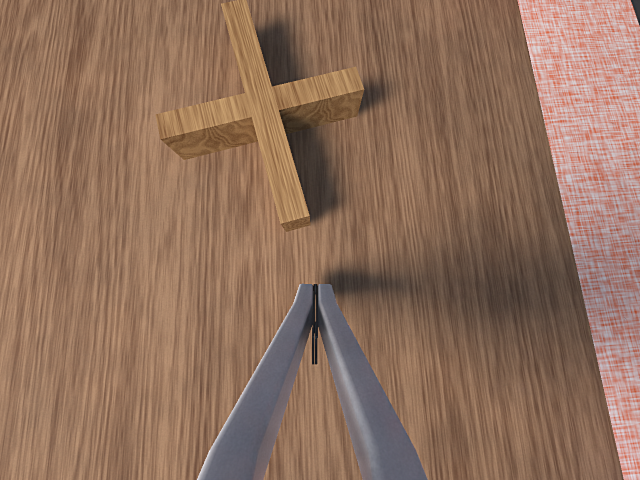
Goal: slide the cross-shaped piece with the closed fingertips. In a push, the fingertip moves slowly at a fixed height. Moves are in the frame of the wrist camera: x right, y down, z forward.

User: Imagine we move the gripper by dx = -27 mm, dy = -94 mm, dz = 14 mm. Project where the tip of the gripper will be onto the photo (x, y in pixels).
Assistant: (276, 153)

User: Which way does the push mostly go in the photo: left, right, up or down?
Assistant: up

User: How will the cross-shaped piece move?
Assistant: It slides along with almost no turn.

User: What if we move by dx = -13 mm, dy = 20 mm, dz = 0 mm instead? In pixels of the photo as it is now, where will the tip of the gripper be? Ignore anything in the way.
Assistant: (294, 328)

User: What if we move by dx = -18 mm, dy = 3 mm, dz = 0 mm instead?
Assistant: (285, 301)
